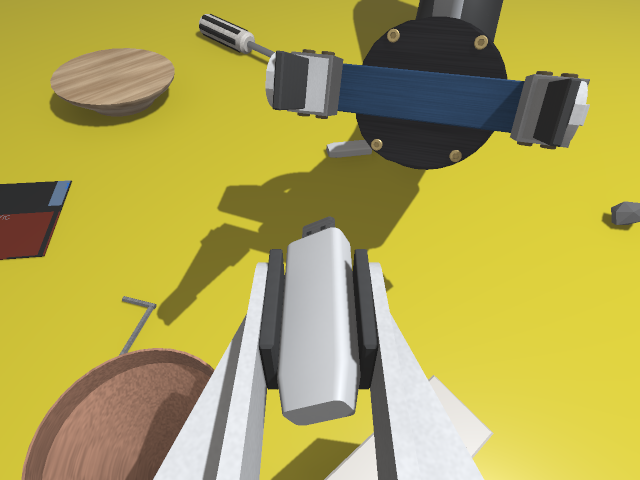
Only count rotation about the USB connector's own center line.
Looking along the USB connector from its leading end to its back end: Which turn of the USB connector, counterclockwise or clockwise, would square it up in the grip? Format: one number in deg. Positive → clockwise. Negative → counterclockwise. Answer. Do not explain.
-28

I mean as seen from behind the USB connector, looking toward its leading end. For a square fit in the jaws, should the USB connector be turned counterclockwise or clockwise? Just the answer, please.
clockwise

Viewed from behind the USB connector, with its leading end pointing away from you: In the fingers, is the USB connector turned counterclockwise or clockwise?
counterclockwise
